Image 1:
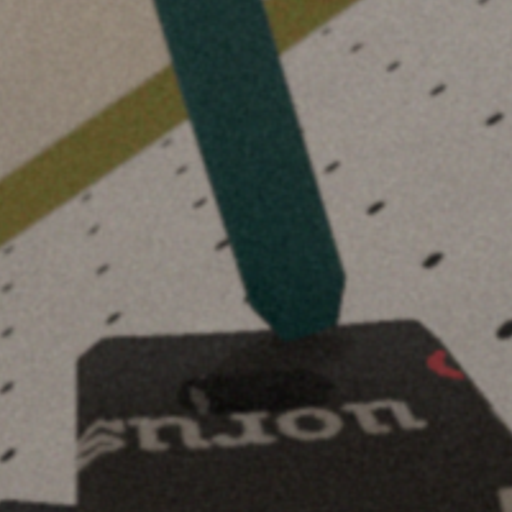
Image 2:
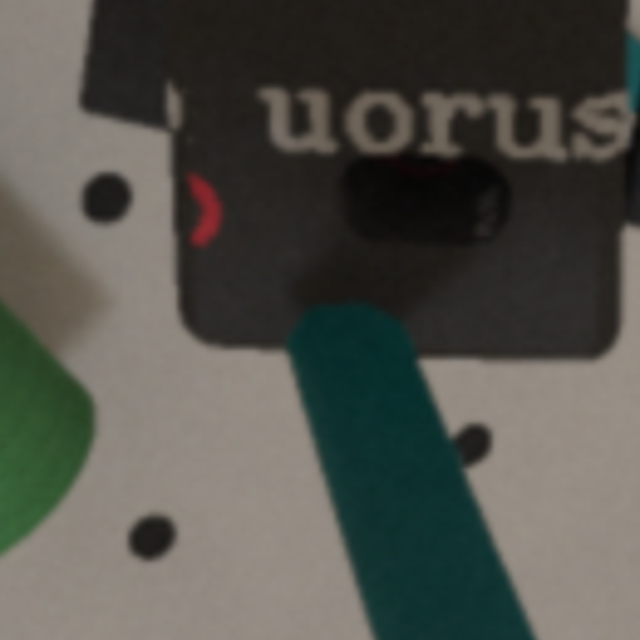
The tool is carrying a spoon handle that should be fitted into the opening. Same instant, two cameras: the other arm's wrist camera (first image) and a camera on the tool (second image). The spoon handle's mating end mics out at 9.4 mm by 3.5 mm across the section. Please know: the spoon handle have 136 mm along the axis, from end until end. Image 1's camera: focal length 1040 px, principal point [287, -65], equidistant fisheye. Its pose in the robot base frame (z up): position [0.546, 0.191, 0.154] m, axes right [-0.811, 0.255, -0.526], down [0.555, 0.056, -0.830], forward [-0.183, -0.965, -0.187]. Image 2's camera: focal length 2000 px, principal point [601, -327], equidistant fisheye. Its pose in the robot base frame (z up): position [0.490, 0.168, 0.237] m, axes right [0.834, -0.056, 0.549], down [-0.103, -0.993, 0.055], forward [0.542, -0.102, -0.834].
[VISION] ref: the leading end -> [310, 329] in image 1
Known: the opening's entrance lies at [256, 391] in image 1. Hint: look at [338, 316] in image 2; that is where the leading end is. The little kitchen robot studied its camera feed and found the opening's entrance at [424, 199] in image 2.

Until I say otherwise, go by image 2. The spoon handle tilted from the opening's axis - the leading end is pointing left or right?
Left
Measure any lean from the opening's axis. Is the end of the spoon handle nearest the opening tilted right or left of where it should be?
left
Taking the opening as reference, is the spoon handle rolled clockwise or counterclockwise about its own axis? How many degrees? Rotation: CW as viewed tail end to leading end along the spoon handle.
0°
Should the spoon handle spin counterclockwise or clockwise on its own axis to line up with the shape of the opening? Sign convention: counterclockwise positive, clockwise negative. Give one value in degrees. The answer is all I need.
0
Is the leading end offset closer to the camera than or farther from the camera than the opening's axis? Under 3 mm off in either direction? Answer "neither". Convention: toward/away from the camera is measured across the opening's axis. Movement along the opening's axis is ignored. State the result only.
Farther
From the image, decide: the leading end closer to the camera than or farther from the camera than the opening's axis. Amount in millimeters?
Farther, 11.0 mm
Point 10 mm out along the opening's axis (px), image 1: [256, 284]
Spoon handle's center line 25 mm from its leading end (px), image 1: [231, 77]
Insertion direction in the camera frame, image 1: [-0.01, 1.00, 0.05]
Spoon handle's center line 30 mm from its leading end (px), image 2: [415, 534]
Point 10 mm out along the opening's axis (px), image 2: [411, 249]
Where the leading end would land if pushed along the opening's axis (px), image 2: [339, 311]
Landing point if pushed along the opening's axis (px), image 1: [310, 339]
